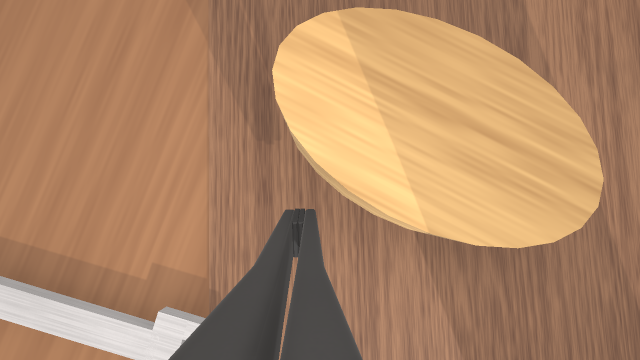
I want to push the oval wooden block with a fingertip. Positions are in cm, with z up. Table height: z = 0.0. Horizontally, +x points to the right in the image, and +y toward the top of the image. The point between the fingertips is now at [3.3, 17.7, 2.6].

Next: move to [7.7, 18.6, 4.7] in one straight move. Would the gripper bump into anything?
Yes

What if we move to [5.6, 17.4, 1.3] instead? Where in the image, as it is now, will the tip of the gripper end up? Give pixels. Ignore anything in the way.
[349, 228]

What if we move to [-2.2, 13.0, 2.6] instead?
[173, 332]

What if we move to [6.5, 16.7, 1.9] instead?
[372, 243]

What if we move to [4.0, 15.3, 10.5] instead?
[309, 352]

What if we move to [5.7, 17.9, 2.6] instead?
[356, 217]
